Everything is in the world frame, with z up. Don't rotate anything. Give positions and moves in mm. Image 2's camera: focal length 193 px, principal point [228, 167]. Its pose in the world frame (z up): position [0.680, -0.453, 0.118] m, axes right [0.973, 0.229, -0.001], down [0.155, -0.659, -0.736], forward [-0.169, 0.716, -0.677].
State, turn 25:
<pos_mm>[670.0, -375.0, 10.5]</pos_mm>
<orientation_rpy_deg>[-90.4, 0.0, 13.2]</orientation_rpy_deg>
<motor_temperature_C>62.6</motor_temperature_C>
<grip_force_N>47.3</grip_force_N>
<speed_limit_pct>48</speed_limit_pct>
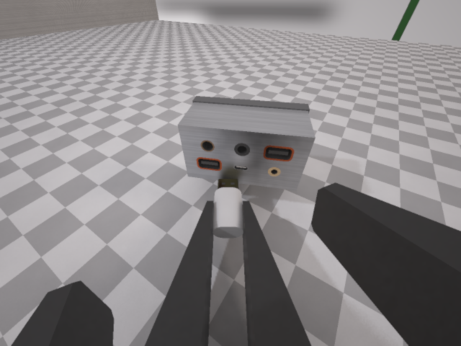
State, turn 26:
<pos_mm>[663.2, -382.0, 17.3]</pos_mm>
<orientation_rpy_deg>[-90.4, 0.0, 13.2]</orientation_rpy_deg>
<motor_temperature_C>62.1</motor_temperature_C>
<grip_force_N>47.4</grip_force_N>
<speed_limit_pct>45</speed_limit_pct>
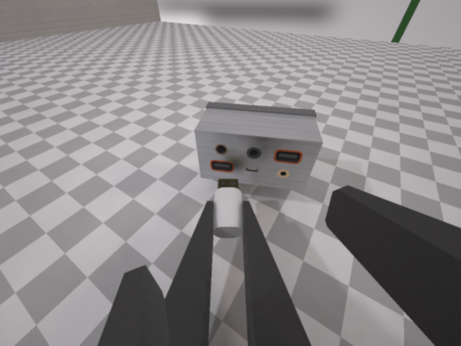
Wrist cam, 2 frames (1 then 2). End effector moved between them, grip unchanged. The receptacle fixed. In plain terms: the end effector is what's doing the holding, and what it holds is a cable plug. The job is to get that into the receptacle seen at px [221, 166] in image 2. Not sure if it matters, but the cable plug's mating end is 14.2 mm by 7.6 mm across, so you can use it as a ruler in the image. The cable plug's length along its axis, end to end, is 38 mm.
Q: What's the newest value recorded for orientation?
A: [-90.4, 0.0, 13.2]
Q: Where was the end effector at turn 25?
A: [670.0, -375.0, 10.5]
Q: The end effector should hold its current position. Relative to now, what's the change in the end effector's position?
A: [0.0, 0.0, 0.0]
